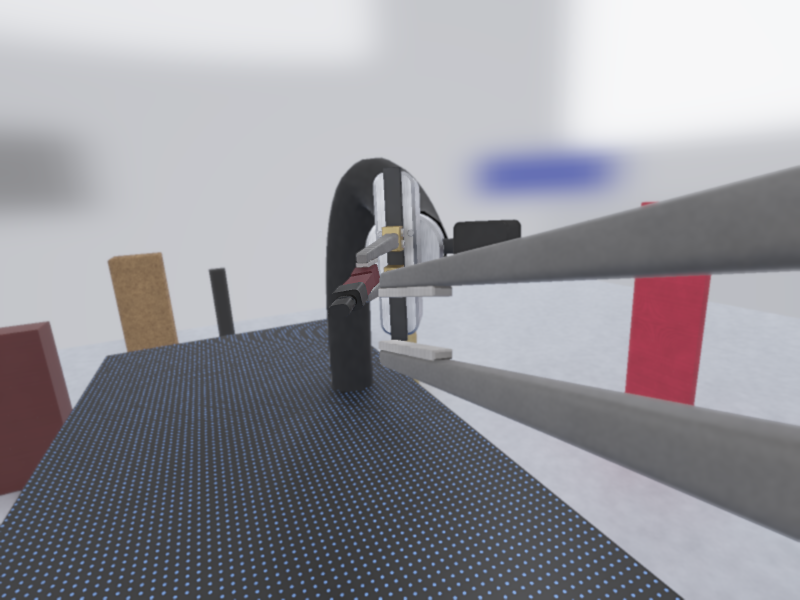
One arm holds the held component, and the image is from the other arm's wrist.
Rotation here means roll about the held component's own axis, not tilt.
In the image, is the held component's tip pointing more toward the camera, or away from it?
Toward

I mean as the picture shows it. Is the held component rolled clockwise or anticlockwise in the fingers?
Anticlockwise
